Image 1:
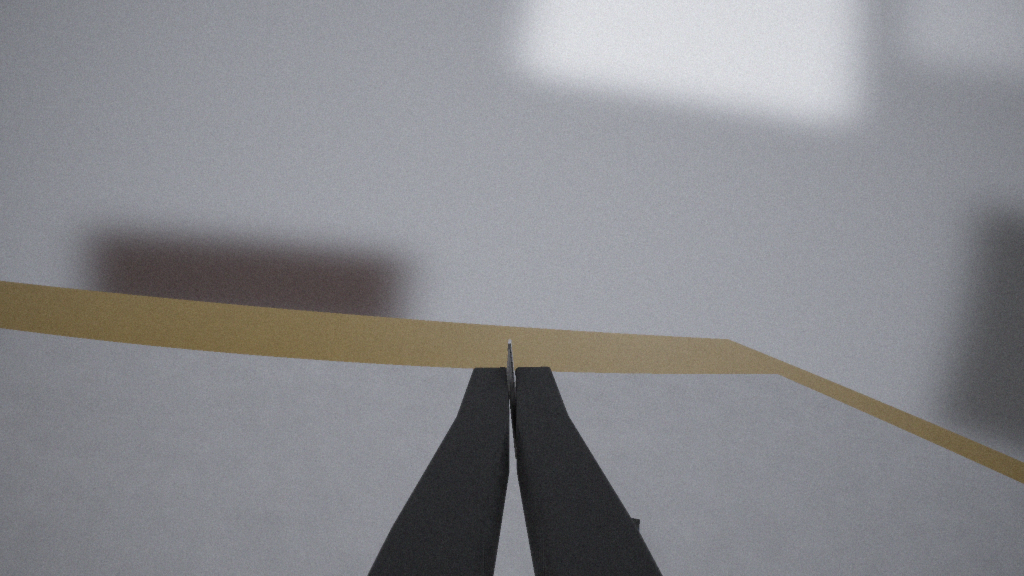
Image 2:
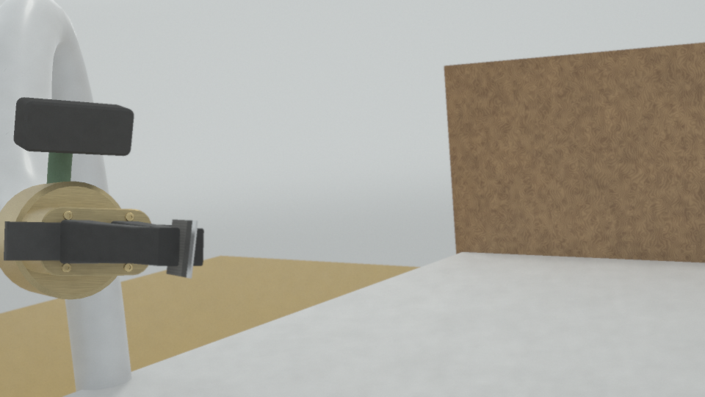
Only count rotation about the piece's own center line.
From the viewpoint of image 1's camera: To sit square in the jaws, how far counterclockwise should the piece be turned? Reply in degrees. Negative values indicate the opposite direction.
-5
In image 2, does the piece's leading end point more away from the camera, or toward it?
Toward
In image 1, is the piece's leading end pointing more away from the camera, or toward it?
Away
